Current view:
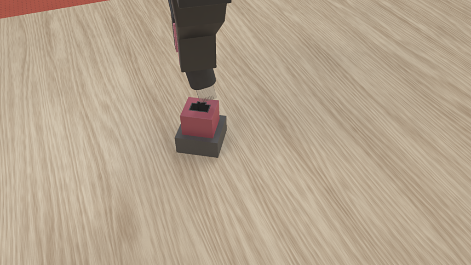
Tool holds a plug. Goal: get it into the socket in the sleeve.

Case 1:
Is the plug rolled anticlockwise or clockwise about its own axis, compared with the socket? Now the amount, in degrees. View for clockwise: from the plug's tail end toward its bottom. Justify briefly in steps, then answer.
Across its bottom, its midline runs from (199, 100) to (216, 95)
Matched to the socket, that would run from (199, 97) to (216, 97)
So it's rolled about 24° anticlockwise
Final answer: Anticlockwise, 24°

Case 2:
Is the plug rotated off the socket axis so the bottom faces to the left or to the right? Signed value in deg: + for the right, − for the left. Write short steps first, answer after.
Bottom at (207, 97)
20 mm back along its center line: (201, 76)
If it were straight, that would be at (206, 72)
The difference has a component of 5.4 px to the left
At about 1.58 px/mm, that's 5.4 / 1.58 = 3.4 mm
Its tail end leans asin(3.4 / 20) = 10° that way, so its bottom points to the right
Final answer: 10

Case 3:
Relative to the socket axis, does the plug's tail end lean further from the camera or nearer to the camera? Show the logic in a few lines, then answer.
Bottom at (207, 97)
20 mm back along its center line: (201, 76)
If it were straight, that would be at (206, 72)
The difference has a component of 3.1 px nearer to the camera
At about 0.89 px/mm, that's 3.1 / 0.89 = 3.5 mm
Its tail end leans asin(3.5 / 20) = 10° that way, so its bottom points further from the camera
Final answer: Nearer
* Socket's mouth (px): (199, 107)
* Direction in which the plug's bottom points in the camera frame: [0.16, 0.60, 0.79]
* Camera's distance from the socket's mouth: 29.6 cm

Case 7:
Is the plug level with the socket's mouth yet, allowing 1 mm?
No
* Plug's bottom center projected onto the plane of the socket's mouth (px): (208, 107)
